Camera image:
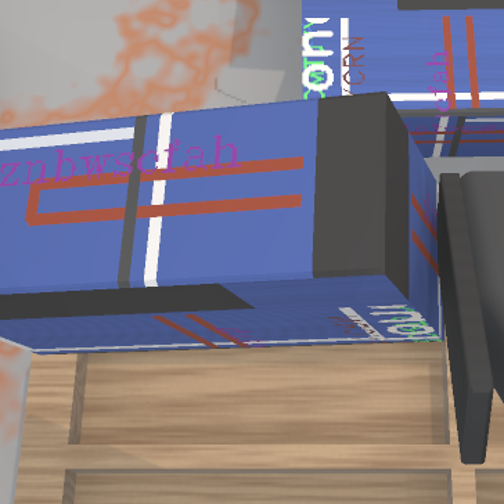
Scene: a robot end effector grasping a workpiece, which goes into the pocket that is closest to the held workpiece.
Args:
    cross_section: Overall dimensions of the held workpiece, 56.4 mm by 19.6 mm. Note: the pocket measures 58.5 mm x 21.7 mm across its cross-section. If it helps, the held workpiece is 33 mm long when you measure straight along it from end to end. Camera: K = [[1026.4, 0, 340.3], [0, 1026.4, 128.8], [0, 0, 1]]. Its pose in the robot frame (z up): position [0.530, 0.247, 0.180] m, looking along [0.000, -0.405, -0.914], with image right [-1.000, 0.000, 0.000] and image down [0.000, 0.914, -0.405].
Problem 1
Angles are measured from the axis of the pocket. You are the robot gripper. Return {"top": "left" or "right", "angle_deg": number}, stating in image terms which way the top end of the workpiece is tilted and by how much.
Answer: {"top": "left", "angle_deg": 15.8}

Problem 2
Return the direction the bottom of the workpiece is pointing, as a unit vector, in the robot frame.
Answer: [-0.27, 0.00, -0.96]

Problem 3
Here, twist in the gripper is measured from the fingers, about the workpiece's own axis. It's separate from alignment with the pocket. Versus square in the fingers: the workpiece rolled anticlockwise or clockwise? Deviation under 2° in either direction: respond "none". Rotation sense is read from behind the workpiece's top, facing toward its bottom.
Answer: none

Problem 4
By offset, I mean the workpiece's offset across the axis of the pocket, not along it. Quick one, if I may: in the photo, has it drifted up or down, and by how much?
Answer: Up, 7.5 mm

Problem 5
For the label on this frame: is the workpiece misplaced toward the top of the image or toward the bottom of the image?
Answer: Top

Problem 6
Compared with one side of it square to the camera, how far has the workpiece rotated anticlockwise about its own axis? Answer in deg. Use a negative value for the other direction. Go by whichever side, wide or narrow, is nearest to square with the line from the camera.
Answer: 35.3

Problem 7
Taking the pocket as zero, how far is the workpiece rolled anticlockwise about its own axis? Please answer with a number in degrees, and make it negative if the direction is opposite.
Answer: -1.4

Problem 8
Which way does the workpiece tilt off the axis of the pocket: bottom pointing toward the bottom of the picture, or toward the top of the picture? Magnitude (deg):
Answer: Up, 0.2°

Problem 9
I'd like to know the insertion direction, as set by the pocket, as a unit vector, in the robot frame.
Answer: [0.00, 0.00, -1.00]

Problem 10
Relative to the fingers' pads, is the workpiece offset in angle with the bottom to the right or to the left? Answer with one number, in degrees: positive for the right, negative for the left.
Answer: 15.8

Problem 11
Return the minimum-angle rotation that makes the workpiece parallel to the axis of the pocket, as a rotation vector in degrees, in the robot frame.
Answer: [0, -16, 0]

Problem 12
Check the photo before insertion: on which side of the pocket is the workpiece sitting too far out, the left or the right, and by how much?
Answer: The left, 1.4 mm

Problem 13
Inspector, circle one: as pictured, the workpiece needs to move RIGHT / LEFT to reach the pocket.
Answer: Right
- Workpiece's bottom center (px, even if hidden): (237, 276)
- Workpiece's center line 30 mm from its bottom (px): (138, 204)
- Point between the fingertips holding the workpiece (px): (190, 207)
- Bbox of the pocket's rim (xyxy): [68, 304, 450, 444]
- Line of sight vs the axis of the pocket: 11.4°
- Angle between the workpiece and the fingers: 58.9°
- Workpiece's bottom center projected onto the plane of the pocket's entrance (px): (253, 325)
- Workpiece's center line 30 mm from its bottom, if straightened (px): (211, 200)
